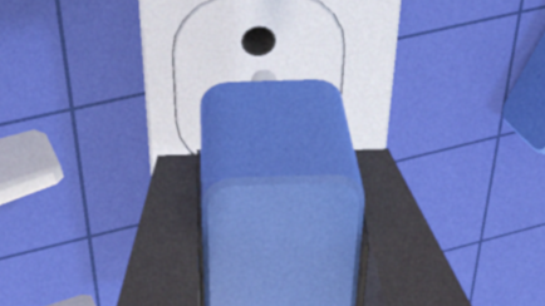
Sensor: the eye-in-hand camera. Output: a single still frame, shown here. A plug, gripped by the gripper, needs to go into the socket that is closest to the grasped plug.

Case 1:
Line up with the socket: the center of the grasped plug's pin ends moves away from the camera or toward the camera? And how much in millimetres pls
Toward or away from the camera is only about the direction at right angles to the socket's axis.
toward, 0.1 mm
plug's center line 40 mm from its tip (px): (280, 283)

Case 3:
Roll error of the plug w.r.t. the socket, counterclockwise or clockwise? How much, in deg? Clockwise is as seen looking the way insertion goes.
0°

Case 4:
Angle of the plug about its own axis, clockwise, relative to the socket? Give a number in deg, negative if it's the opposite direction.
0
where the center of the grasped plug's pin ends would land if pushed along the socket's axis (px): (258, 86)
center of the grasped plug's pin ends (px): (262, 124)
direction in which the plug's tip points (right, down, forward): [0.00, -0.60, 0.80]

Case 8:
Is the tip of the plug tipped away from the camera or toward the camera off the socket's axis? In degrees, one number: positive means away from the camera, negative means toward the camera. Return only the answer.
0

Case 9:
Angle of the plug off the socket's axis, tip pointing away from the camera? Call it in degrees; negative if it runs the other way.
0

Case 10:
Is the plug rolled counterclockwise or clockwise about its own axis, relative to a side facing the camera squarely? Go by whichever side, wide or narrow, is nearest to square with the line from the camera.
clockwise
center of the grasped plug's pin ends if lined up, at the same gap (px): (262, 124)
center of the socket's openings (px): (258, 85)
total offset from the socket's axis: 0.1 mm
